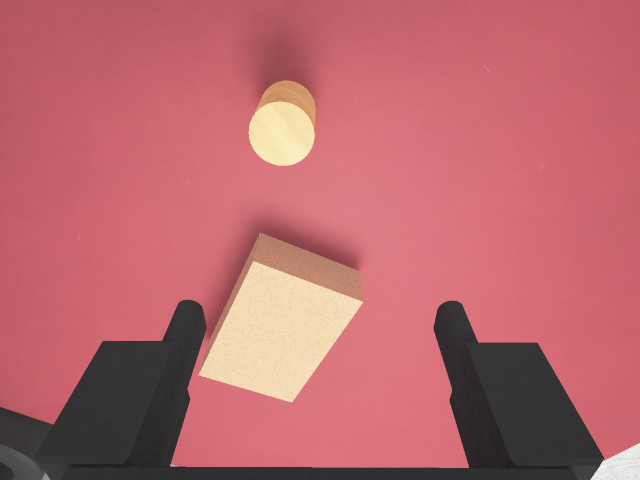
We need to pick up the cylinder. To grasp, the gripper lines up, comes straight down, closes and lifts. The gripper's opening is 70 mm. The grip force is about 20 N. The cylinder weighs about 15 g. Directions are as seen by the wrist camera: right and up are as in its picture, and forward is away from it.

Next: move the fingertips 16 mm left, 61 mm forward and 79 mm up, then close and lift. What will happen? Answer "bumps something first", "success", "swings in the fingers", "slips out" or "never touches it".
success

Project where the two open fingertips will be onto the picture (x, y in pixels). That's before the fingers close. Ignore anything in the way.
[208, 116] and [362, 117]

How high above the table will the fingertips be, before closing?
24 mm

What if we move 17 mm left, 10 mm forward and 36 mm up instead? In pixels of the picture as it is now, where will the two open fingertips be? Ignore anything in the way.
[164, 201] and [375, 202]

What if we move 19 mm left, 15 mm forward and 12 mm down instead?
[161, 341] and [366, 342]
